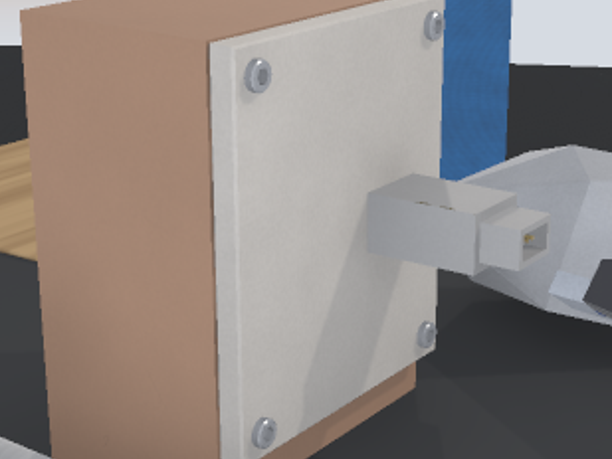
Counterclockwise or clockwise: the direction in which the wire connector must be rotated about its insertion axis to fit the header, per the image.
counterclockwise
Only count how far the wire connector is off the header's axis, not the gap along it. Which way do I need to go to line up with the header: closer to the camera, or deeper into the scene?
Deeper into the scene.
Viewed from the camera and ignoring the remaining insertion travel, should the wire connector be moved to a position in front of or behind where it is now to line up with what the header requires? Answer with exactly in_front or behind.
behind
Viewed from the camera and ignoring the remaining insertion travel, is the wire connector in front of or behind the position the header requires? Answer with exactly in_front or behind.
in_front
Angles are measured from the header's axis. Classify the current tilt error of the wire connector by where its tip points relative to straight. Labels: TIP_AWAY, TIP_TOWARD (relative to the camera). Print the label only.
TIP_AWAY
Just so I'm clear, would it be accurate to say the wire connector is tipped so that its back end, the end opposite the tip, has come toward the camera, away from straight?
Yes
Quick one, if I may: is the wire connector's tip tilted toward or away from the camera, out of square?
Away
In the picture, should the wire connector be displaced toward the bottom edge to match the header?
No
